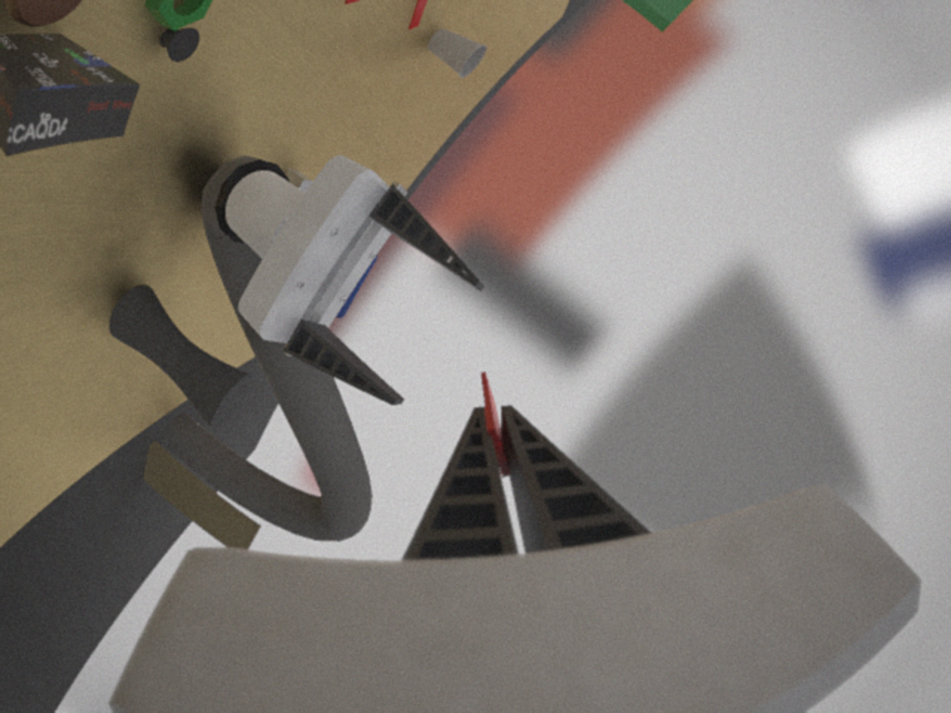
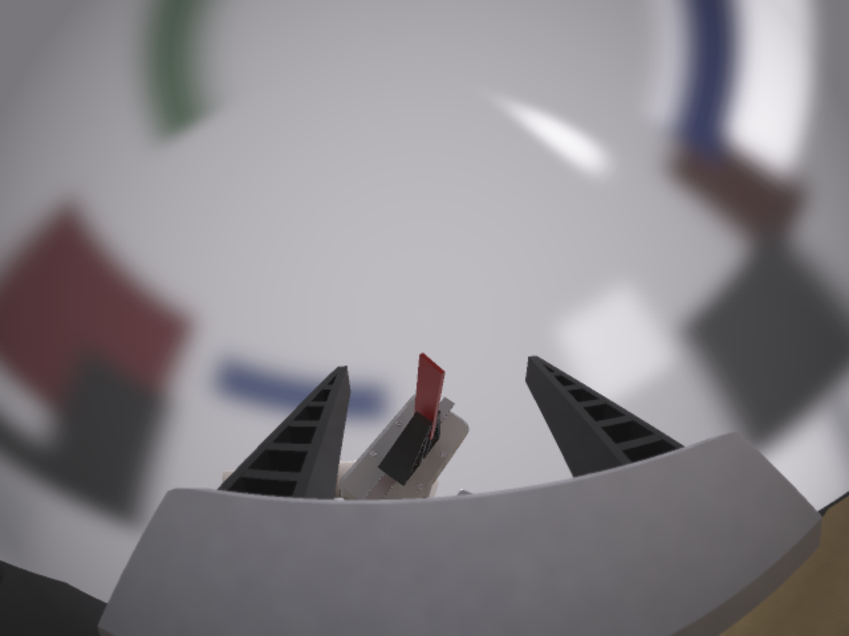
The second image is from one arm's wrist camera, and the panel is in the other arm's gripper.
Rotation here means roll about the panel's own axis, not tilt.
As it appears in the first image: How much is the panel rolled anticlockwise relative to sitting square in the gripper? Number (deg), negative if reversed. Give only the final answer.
15
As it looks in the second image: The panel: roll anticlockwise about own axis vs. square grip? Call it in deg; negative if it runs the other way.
-15
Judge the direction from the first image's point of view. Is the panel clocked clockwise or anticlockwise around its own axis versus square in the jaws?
anticlockwise
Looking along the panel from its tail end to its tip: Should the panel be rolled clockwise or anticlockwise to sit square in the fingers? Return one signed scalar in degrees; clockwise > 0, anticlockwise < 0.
15
